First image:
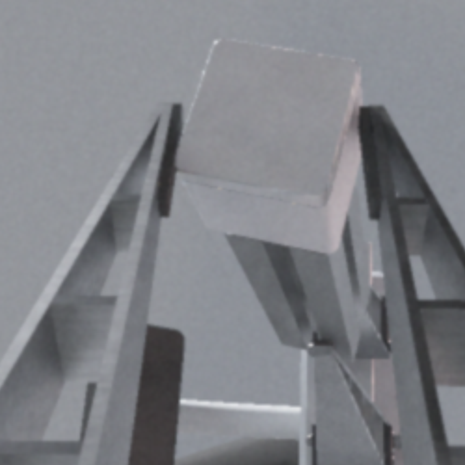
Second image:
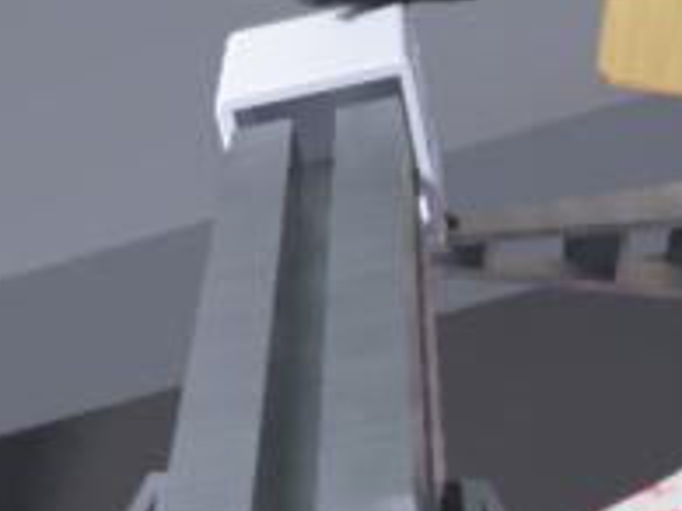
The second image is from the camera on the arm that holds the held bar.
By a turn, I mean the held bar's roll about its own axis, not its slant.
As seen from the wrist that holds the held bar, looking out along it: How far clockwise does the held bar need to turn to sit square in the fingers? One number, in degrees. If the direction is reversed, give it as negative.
13.7

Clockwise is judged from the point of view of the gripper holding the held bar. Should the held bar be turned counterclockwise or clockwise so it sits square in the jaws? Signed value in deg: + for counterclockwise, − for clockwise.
-13.7
